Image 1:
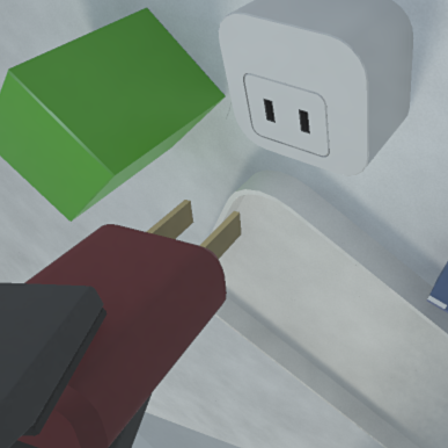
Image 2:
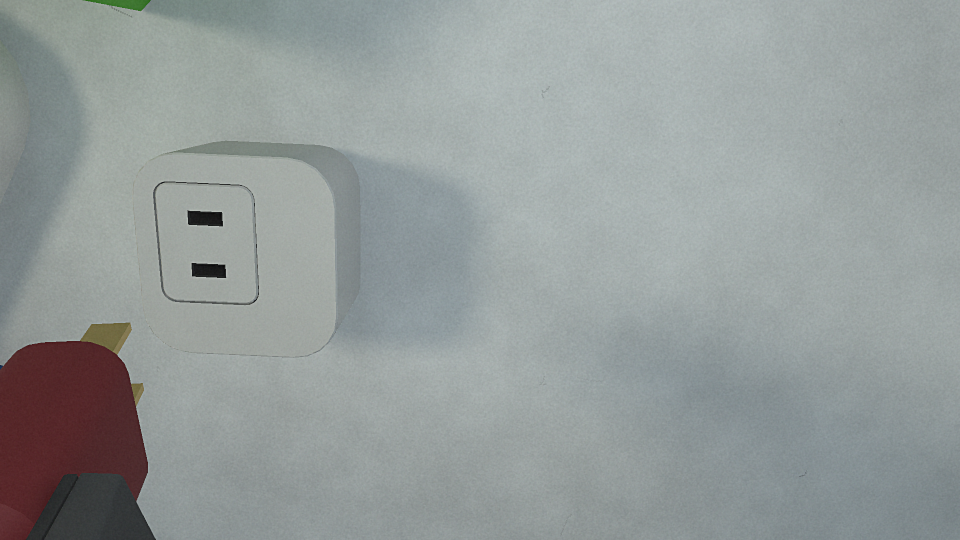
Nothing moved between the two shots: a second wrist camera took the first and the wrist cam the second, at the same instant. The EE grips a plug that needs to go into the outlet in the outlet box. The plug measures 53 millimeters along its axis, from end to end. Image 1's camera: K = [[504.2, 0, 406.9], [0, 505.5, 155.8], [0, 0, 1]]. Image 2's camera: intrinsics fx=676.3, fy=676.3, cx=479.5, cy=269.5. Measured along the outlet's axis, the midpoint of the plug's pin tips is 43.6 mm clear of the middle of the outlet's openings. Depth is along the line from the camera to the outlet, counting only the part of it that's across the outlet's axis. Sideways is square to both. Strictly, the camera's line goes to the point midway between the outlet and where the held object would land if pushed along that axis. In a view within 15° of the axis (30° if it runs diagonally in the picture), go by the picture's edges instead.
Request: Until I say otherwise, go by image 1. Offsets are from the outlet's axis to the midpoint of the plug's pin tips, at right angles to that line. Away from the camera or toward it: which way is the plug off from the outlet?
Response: toward
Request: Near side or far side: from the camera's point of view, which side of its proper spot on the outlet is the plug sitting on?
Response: Near side
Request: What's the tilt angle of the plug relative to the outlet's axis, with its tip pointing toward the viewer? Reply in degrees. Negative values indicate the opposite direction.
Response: -14
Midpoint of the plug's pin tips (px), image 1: (214, 215)
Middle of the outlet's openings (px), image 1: (286, 116)
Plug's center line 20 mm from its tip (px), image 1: (157, 270)
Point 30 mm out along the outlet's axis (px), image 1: (220, 173)
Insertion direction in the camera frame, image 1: [0.41, -0.56, 0.72]
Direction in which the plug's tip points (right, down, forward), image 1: [0.24, -0.44, 0.86]
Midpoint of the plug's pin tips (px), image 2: (119, 356)
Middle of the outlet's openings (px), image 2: (207, 244)
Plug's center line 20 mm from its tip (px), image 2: (78, 427)
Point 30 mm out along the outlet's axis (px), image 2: (144, 281)
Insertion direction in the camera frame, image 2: [0.02, -0.27, 0.96]
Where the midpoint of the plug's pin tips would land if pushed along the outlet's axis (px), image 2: (214, 285)
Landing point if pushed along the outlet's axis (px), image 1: (314, 121)
